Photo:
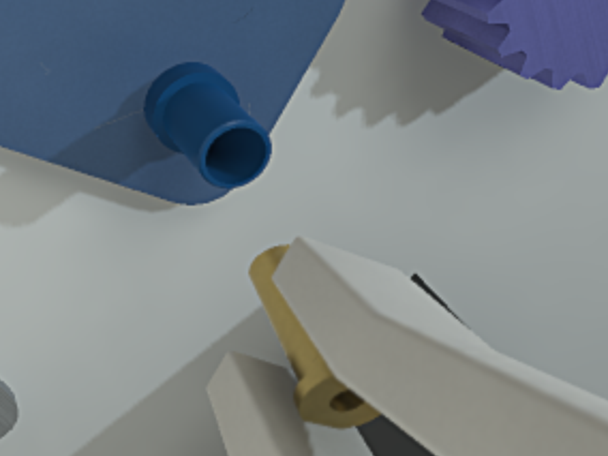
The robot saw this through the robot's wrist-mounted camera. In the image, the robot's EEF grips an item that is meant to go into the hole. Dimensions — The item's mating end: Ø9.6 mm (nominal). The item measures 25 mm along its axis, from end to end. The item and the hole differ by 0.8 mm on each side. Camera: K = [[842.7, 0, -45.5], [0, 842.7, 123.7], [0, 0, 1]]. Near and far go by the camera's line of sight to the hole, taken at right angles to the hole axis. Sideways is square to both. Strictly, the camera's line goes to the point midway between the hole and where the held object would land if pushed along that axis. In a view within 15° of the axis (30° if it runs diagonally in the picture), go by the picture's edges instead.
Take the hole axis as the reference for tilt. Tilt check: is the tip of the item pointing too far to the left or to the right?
right
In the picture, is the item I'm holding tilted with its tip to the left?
No
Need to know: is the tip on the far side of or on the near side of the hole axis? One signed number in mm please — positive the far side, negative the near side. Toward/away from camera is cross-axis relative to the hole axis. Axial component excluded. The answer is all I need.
5.0
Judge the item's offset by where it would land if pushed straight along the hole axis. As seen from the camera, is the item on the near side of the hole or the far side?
far
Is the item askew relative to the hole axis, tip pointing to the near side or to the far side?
near side
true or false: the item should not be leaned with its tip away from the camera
false
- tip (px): [279, 266]
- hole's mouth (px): [235, 156]
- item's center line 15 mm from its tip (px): [318, 342]
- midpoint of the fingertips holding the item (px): [300, 332]
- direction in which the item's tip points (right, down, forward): [-0.06, -0.58, 0.81]
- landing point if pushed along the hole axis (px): [221, 196]
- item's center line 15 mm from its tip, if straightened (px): [328, 326]
